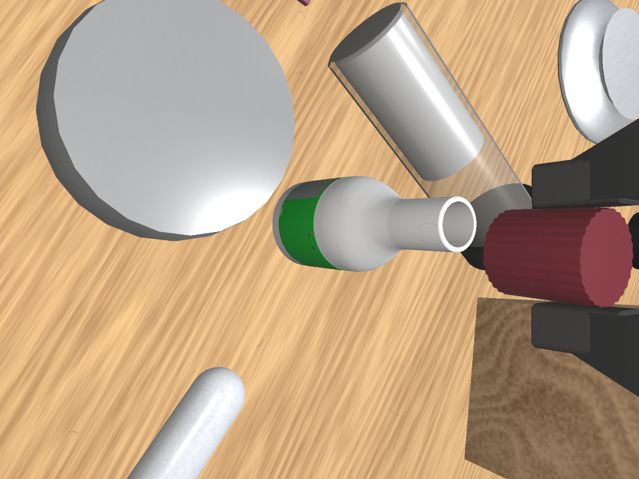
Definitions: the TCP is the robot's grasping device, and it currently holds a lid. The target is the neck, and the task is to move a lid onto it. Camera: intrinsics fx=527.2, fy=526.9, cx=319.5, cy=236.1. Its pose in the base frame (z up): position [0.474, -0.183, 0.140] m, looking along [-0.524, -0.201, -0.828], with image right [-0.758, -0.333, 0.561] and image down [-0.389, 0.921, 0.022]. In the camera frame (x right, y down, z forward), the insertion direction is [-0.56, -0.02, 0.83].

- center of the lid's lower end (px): [511, 251]
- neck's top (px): [458, 224]
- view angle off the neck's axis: 49°
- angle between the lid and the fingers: 4°
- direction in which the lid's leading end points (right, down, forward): [-0.55, -0.03, 0.83]
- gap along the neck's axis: 10.9 mm
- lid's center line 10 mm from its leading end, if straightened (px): [556, 254]
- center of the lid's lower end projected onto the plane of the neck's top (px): [469, 249]
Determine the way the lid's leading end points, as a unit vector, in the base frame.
[-0.01, -0.01, -1.00]
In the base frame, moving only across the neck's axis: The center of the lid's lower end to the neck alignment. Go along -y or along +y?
-y
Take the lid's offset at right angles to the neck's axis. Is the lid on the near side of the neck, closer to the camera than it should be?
No
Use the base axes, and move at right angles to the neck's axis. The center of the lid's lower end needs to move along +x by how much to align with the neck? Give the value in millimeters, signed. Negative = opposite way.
+5.6
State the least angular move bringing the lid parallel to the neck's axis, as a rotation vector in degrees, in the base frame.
[1, 0, 0]
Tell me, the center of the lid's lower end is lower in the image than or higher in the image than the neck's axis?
lower
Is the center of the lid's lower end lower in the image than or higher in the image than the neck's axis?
lower
